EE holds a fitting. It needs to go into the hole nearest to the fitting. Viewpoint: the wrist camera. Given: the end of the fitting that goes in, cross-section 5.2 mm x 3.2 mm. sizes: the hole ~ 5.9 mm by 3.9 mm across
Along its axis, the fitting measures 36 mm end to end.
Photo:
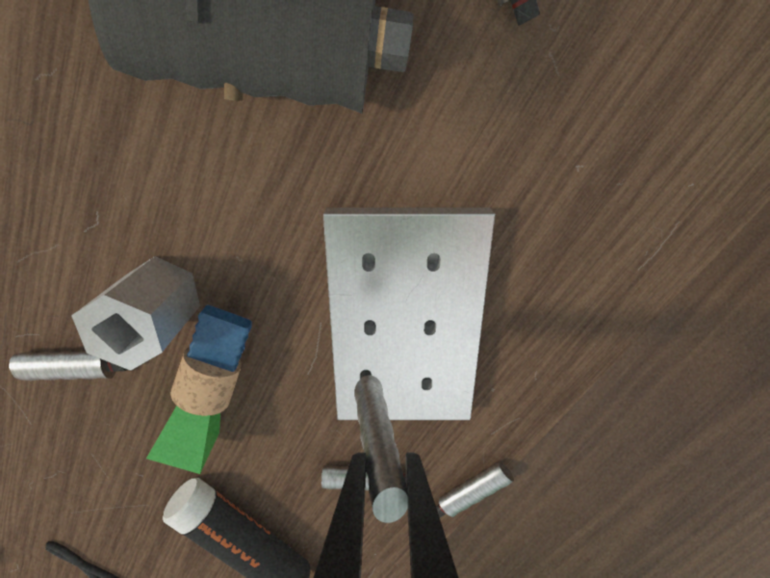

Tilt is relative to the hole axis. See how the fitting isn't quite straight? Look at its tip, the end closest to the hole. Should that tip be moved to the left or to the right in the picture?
Right
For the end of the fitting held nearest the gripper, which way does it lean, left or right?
right
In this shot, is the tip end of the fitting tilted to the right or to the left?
It's tilted to the left.
